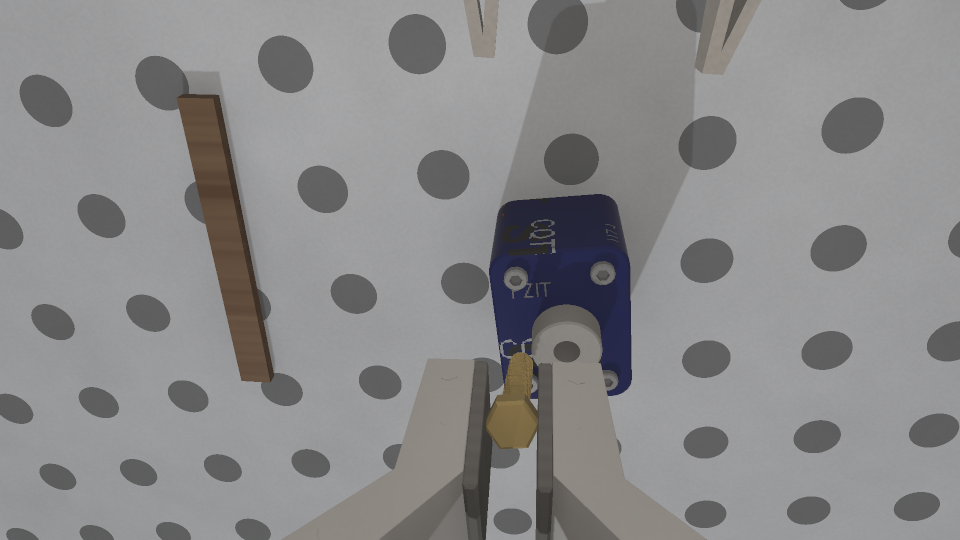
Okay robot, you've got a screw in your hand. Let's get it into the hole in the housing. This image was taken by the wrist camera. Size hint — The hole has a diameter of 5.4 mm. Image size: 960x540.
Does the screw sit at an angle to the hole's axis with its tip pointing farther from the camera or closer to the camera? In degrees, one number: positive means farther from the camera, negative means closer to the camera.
21.2
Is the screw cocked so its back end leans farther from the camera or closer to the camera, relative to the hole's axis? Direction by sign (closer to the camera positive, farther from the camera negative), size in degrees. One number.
21.2
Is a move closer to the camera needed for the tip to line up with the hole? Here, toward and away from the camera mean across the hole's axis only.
Yes
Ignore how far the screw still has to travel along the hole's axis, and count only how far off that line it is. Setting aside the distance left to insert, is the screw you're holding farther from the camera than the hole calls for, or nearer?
Farther
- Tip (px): [521, 363]
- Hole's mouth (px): [566, 351]
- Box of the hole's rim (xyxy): [553, 341, 580, 362]
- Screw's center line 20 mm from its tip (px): [516, 396]
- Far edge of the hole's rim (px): [566, 362]
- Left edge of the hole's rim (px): [553, 351]
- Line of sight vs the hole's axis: 36.9 degrees
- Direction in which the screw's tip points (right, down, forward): [0.10, -0.15, 0.98]
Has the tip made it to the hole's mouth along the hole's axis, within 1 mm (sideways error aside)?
Yes
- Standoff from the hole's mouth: 0.0010 m
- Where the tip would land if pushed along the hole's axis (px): [521, 360]
